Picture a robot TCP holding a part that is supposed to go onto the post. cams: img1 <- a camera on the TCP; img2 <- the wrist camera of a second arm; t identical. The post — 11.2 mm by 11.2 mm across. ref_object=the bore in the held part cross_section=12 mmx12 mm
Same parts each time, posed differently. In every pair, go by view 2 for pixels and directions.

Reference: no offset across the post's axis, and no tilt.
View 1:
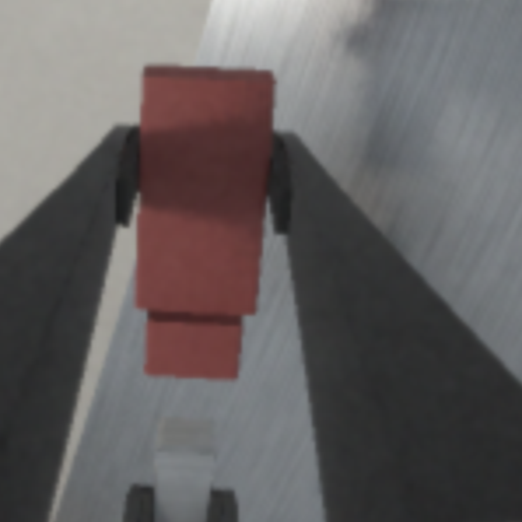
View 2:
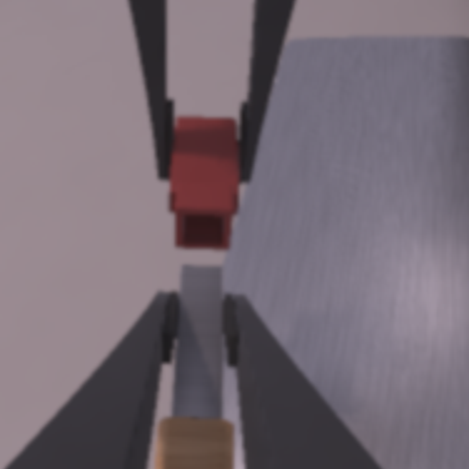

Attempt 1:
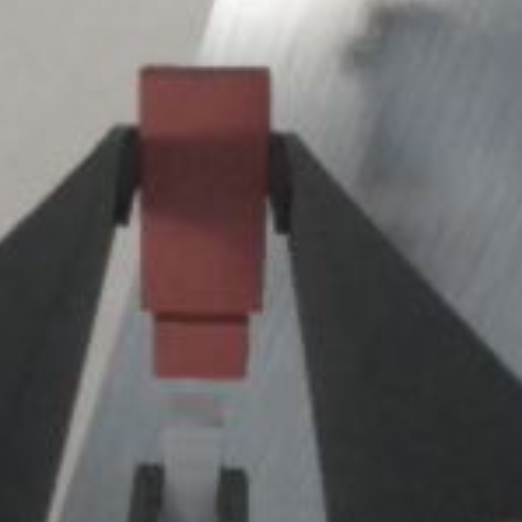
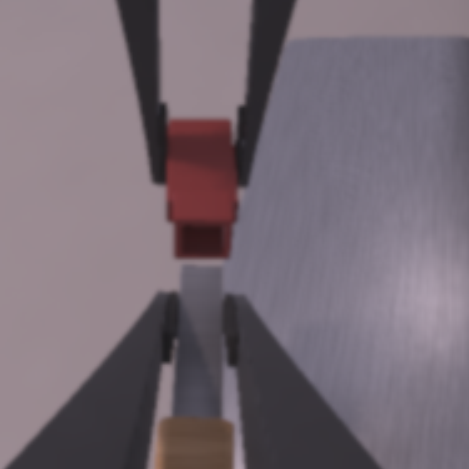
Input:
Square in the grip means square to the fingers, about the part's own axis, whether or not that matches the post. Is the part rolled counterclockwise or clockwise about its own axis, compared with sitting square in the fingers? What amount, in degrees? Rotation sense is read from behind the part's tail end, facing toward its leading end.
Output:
0°
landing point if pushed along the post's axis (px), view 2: (201, 272)
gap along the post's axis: 12.0 mm

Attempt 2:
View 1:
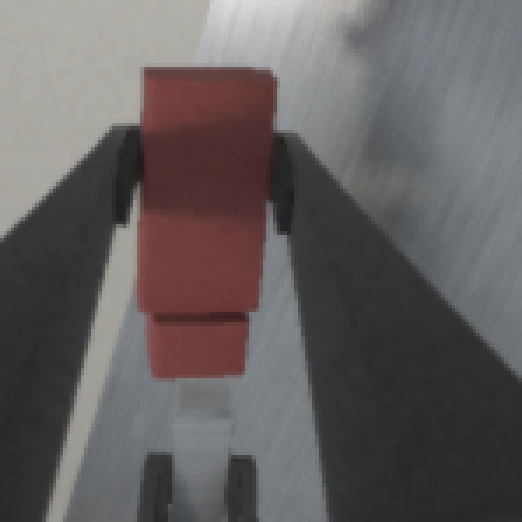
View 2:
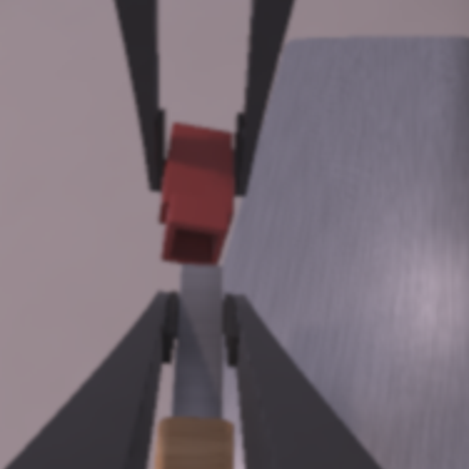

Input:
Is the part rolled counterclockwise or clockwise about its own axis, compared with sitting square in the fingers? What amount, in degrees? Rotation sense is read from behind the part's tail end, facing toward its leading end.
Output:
counterclockwise, 9°
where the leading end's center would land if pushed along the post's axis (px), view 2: (192, 273)
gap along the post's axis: 10.1 mm

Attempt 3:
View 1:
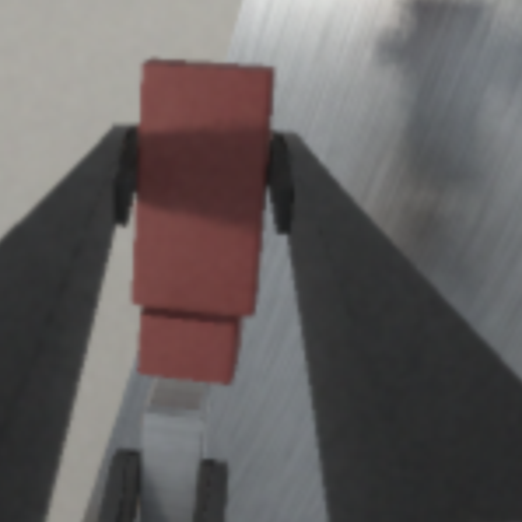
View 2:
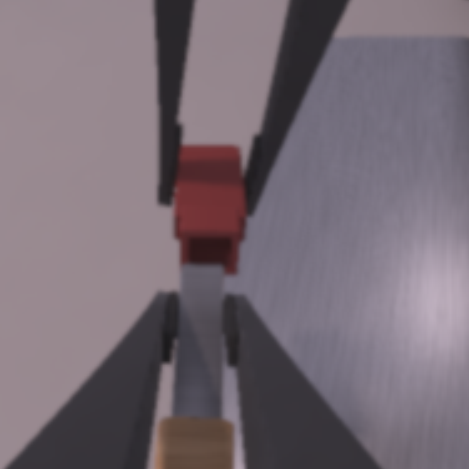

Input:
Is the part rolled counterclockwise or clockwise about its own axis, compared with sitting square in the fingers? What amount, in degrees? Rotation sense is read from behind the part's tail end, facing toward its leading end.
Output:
clockwise, 7°
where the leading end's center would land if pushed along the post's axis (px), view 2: (209, 275)
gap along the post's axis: 8.1 mm

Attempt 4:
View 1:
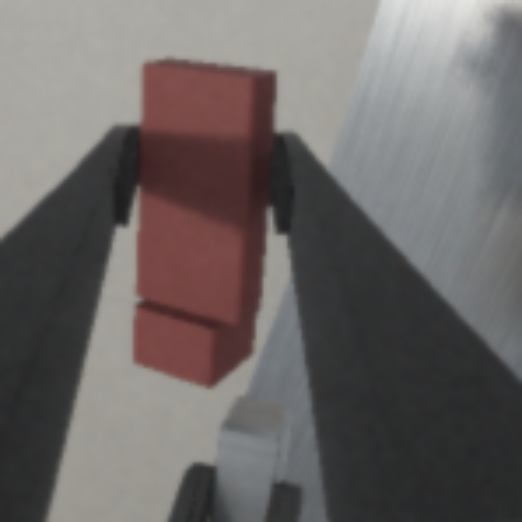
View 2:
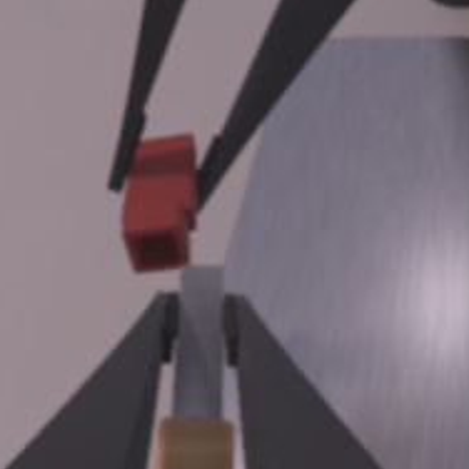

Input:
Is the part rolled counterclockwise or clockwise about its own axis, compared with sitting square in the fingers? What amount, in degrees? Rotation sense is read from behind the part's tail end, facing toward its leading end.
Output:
clockwise, 29°
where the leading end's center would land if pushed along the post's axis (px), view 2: (153, 274)
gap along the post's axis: 8.7 mm
